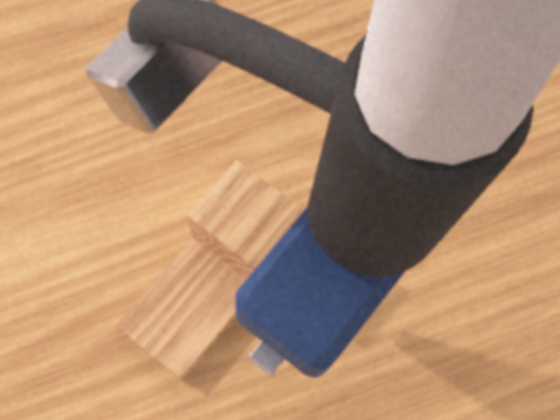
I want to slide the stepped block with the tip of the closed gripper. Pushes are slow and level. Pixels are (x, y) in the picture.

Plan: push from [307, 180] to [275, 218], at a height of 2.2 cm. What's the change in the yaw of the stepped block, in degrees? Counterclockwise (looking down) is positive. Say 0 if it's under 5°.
0
